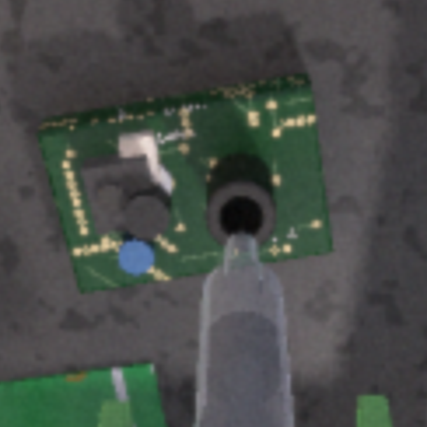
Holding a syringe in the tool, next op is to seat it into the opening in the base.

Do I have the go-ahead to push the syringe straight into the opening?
Yes. It's lined up and straight, so slide it straight in.
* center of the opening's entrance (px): [241, 217]
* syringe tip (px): [241, 248]
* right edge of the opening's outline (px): [263, 217]
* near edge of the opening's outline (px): [240, 195]
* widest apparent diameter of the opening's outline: 45 px
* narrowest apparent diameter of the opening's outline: 44 px
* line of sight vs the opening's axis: 19°
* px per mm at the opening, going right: 6.9
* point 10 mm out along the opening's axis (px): [241, 242]
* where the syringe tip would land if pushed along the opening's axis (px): [241, 217]
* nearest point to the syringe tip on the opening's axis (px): [241, 248]
